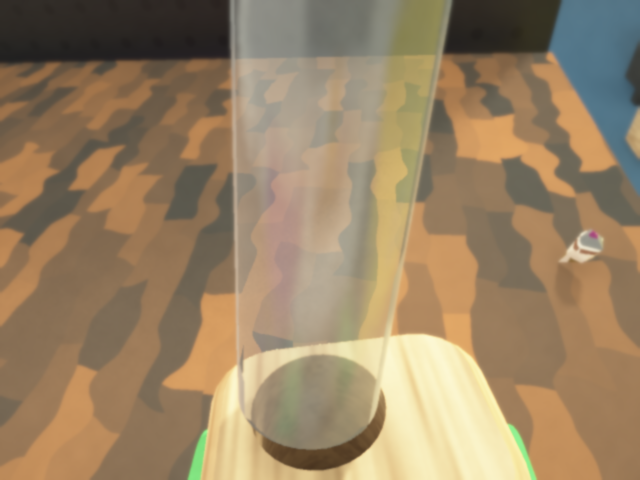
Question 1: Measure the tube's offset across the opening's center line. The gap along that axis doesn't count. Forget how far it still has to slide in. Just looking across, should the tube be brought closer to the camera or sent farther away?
farther away

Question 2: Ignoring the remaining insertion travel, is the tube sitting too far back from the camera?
No.

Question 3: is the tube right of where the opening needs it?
no

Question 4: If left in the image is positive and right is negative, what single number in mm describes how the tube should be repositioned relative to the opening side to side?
-1 mm

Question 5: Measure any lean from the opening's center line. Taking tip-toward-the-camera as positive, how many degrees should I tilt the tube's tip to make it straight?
-4 degrees

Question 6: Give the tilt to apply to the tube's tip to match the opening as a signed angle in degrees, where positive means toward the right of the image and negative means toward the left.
+9°

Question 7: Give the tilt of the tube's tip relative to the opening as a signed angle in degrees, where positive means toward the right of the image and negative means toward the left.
-9°
